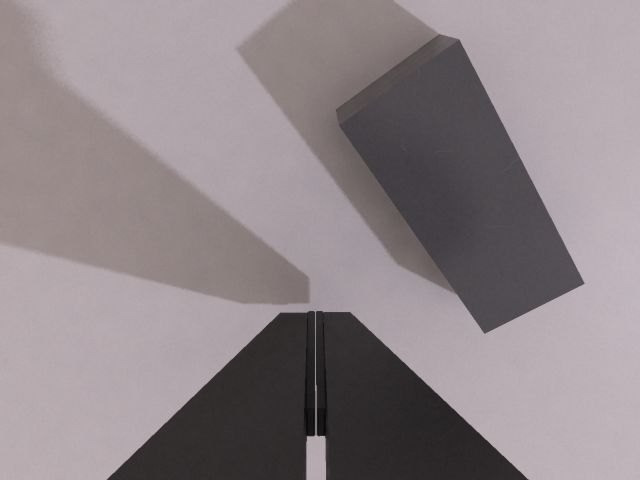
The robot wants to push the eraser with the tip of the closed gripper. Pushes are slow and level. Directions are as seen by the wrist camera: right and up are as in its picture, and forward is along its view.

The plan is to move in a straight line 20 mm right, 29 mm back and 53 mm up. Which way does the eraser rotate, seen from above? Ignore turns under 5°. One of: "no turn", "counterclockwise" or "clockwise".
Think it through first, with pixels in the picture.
The push goes from (315, 322) to (438, 20).
In the picture, it goes mostly up.
The center of mass is at (464, 199).
The push's line passes left of the center of mass.
Pushing up, left of the center of mass, turns it clockwise.
Answer: clockwise

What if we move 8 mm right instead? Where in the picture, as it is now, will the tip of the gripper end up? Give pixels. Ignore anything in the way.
(349, 322)

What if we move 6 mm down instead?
(315, 350)

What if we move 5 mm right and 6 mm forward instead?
(334, 318)

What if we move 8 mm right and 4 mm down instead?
(349, 340)

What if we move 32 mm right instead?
(460, 322)
